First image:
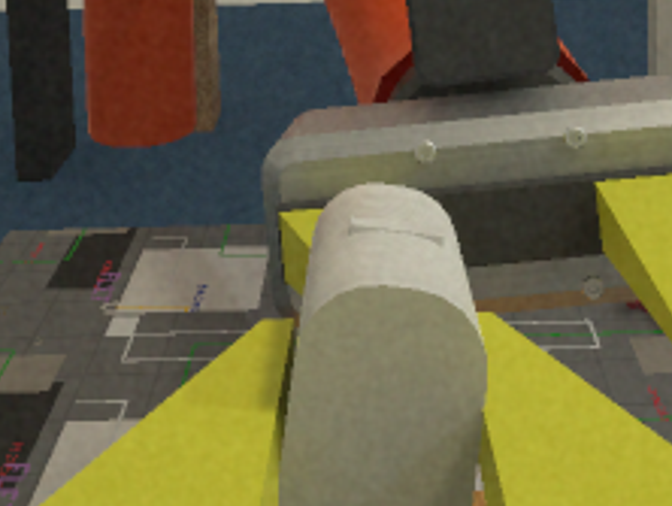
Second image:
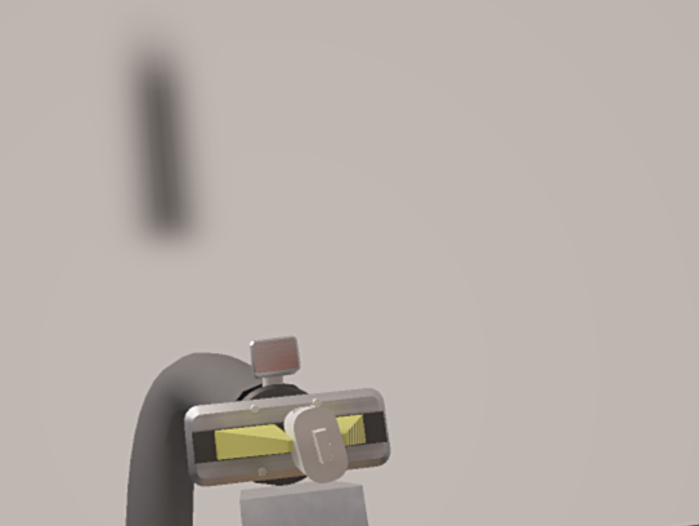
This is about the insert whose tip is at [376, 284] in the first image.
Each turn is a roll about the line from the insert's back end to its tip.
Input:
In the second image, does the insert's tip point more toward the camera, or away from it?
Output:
Toward
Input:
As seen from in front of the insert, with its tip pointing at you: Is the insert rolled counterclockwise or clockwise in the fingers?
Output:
Counterclockwise
